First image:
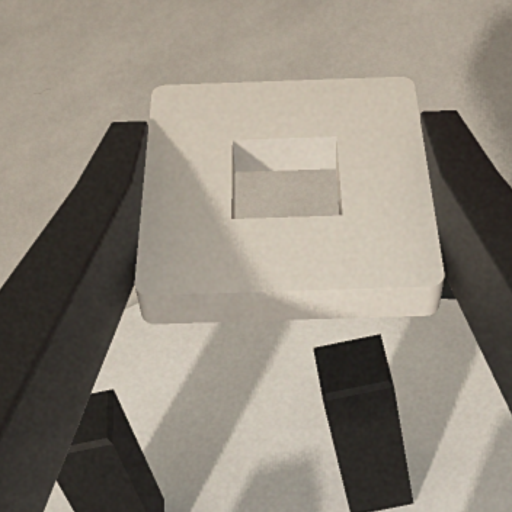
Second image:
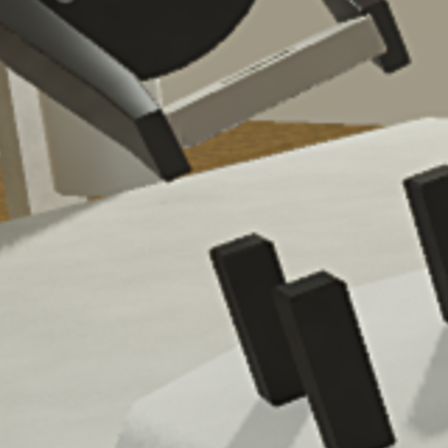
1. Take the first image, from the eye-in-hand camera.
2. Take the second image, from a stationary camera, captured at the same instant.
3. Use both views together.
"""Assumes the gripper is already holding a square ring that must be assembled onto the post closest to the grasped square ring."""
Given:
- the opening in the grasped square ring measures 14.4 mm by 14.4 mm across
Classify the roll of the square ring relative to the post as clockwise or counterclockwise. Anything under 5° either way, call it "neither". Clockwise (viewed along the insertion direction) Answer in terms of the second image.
clockwise
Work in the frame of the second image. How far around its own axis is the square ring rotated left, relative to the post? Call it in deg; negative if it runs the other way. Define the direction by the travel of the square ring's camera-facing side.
6
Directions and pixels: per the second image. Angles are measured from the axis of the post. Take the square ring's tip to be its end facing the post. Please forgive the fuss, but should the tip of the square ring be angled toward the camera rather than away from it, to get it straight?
No
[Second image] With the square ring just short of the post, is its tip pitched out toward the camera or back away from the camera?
Out toward the camera
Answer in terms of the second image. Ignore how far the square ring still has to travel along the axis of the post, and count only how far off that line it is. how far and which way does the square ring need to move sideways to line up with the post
4.6 mm left
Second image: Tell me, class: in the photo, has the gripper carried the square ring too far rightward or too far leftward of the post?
It has carried it too far rightward.
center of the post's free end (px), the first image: [351, 363]
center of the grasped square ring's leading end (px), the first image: [286, 208]
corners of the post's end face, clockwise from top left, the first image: [317, 347], [376, 335], [387, 380], [326, 393]
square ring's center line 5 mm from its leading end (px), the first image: [285, 184]
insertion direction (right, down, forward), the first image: [0.19, 0.73, 0.66]
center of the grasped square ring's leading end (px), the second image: [274, 100]
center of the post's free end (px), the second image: [307, 282]
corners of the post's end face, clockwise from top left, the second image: [275, 287], [322, 269], [339, 278], [290, 297]
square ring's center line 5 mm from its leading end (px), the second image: [261, 74]
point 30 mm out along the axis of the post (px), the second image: [255, 127]
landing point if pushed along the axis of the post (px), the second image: [331, 275]
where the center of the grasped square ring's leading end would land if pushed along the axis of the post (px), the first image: [323, 363]
